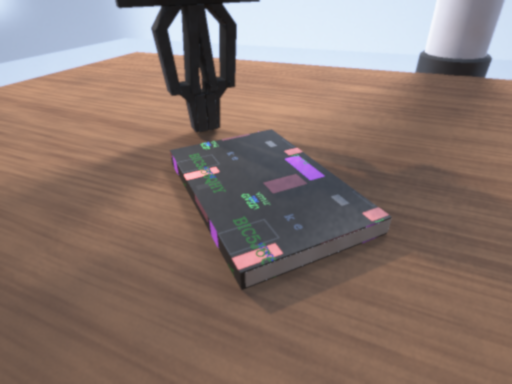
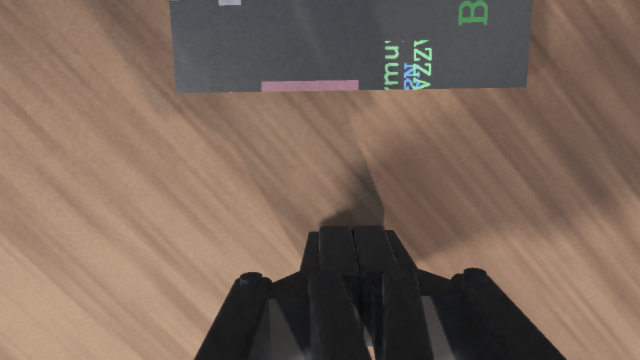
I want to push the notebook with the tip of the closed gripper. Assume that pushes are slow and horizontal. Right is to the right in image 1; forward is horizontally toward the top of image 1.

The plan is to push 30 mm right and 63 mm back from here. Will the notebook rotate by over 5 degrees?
No.
